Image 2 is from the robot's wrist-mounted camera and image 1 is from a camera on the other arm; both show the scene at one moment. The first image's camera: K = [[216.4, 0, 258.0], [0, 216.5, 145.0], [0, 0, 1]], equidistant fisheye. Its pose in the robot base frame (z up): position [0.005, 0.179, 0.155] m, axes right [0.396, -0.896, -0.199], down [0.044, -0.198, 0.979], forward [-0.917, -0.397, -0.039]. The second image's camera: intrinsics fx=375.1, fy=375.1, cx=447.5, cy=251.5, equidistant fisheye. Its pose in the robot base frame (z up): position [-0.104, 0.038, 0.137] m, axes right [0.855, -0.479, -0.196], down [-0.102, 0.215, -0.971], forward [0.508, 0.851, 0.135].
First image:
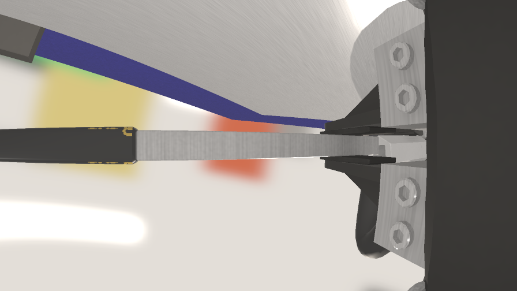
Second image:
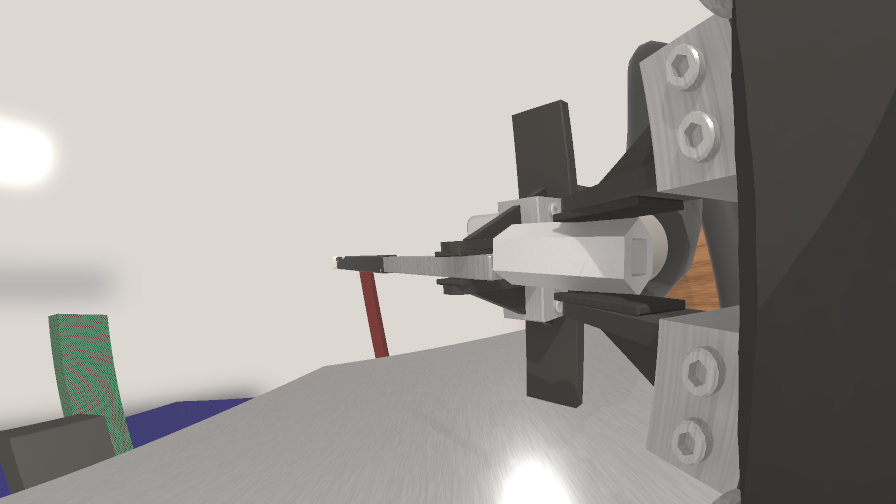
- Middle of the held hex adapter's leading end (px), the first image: (379, 153)
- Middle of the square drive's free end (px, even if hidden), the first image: (372, 145)
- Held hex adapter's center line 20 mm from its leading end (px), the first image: (405, 151)
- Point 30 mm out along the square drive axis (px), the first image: (408, 145)
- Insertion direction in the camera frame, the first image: [-0.92, 0.00, -0.40]
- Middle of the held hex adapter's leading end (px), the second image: (511, 254)
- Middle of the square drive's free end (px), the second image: (500, 267)
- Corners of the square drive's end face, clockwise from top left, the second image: (491, 257), (507, 255), (509, 276), (492, 278)
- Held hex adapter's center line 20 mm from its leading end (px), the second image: (579, 255)
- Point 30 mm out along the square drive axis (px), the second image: (595, 269)
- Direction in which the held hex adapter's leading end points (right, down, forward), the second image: [-0.58, -0.01, 0.81]
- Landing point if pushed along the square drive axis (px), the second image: (496, 254)
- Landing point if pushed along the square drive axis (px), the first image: (370, 154)
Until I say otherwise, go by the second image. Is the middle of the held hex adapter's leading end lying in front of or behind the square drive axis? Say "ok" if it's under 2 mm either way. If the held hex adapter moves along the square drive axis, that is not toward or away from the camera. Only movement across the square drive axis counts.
ok
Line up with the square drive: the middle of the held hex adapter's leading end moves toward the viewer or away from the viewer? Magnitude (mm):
1.2 mm away
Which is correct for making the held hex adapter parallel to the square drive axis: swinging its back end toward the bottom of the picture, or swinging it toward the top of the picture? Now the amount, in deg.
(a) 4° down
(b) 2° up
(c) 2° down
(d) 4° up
b
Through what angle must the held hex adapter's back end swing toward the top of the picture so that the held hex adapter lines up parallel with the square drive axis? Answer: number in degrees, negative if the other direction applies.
2
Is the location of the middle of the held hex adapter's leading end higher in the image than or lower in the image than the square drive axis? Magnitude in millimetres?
3.2 mm higher
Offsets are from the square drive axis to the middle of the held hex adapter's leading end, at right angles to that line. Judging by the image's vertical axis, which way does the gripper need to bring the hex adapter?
Down
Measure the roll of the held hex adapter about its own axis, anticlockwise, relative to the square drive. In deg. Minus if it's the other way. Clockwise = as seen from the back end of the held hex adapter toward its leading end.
-3
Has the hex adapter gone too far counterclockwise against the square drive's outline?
No
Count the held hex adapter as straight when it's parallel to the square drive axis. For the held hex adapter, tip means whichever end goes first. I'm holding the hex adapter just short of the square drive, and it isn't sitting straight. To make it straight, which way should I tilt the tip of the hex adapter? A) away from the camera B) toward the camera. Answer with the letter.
A
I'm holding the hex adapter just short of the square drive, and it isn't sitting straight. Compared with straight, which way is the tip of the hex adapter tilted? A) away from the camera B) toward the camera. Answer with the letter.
B
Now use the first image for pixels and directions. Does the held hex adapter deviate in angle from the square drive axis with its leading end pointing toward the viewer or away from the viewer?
Away
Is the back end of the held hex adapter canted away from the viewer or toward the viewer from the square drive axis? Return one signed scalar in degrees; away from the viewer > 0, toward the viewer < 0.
-5
